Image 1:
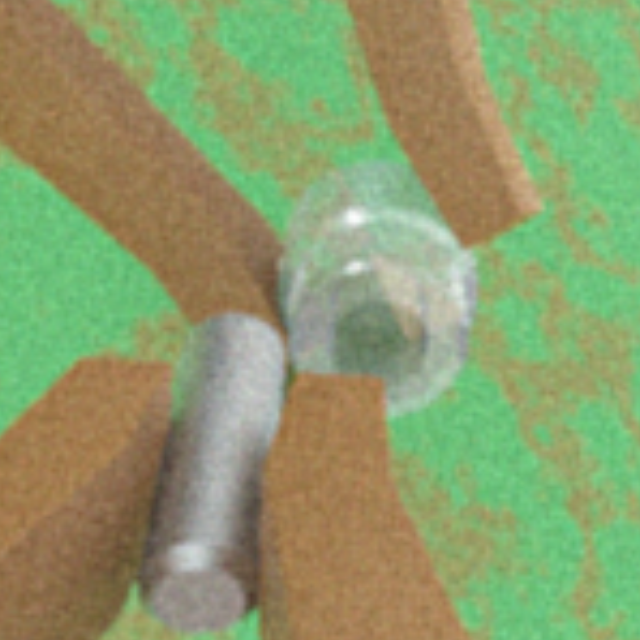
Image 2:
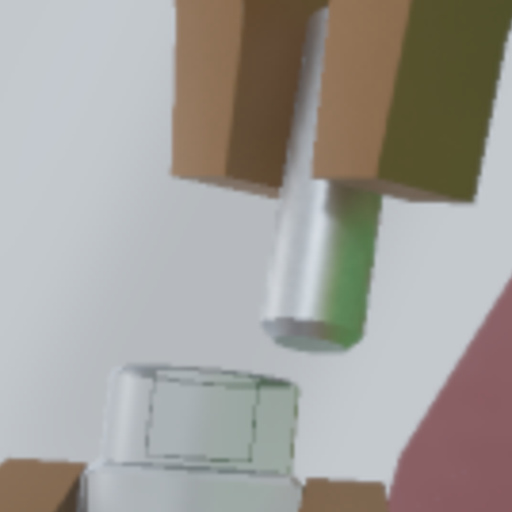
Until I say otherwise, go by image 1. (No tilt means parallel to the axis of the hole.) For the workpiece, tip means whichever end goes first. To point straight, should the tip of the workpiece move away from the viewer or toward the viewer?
away
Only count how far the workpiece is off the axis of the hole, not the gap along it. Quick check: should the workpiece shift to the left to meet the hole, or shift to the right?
It should shift to the right.
